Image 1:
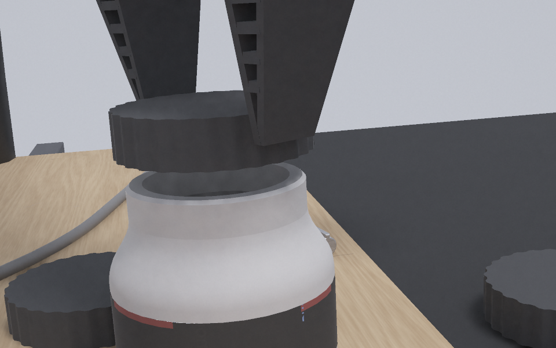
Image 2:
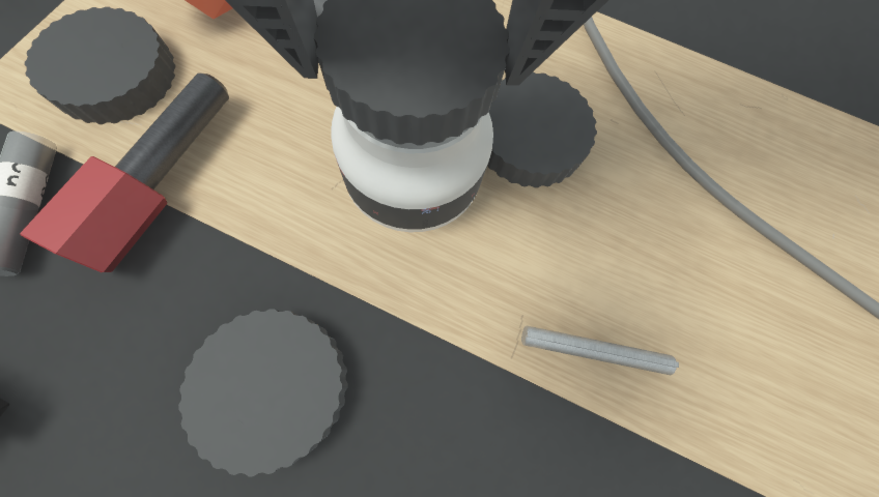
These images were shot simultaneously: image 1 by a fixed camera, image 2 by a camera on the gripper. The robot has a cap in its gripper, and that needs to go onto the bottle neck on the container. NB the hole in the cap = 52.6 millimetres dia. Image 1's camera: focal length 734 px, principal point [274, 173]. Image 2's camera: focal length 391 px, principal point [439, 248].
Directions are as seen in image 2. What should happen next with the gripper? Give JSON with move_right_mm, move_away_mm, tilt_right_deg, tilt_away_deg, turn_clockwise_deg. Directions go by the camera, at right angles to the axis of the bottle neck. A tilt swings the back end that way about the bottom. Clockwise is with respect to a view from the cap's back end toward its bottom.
{"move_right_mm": 0.1, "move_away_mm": 0.1, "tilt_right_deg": 0, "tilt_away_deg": 0, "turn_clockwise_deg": 0}
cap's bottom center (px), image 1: [214, 149]
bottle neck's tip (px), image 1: [216, 177]
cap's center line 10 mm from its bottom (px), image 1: [212, 115]
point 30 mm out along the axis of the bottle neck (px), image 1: [208, 72]
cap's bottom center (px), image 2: [413, 69]
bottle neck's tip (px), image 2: [413, 86]
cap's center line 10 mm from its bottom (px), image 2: [413, 44]
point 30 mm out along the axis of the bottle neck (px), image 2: [414, 9]
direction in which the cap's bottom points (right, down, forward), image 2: [-0.07, 0.31, 0.95]
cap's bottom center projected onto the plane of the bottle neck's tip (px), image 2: [413, 86]
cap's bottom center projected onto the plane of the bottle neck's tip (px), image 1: [216, 177]
